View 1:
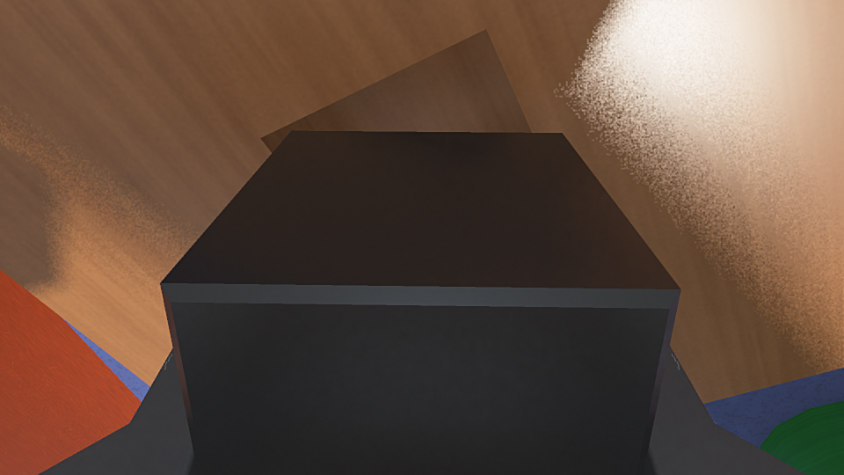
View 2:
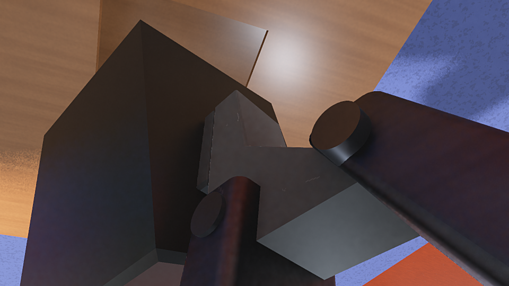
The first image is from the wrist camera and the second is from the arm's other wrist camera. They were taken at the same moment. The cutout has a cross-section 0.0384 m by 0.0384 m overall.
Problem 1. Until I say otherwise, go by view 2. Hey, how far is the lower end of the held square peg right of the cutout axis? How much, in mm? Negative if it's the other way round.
-0.2
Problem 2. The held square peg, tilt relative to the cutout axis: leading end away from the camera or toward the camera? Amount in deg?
Toward, 6°
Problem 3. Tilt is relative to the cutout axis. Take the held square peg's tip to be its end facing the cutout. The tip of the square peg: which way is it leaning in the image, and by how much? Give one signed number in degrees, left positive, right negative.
14°
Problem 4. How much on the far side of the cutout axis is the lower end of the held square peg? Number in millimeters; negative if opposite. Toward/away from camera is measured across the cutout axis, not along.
+0.1
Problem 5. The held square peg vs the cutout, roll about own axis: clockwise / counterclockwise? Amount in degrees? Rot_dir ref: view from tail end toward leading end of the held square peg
Clockwise, 27°
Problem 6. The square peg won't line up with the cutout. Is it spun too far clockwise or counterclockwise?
It's spun 27° too far clockwise.
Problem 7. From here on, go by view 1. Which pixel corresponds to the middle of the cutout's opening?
(424, 183)
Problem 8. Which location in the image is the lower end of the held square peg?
(425, 250)
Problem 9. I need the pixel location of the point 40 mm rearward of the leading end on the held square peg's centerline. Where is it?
(419, 458)
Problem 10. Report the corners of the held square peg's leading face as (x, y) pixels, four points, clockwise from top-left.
(300, 135), (553, 138), (533, 349), (317, 346)
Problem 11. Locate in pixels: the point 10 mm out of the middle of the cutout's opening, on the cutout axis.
(424, 220)
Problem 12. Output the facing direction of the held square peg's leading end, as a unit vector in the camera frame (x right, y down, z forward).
[0.02, -0.41, 0.91]
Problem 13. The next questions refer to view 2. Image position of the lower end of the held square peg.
(163, 115)
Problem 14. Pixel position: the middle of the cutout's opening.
(173, 75)
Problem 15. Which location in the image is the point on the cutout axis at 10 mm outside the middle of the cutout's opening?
(168, 97)
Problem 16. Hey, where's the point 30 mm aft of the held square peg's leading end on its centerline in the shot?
(176, 238)
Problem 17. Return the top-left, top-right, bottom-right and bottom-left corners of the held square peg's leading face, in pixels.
(141, 23), (264, 101), (176, 173), (51, 131)
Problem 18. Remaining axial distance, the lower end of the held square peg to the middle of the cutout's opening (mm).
17.0 mm
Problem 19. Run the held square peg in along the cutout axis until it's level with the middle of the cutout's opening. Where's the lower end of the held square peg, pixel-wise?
(173, 76)
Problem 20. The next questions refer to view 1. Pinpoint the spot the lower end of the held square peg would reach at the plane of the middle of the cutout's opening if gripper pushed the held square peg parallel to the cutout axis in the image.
(425, 184)
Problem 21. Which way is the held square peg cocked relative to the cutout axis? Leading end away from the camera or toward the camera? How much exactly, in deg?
Away, 15°
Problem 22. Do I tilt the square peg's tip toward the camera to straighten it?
Yes.
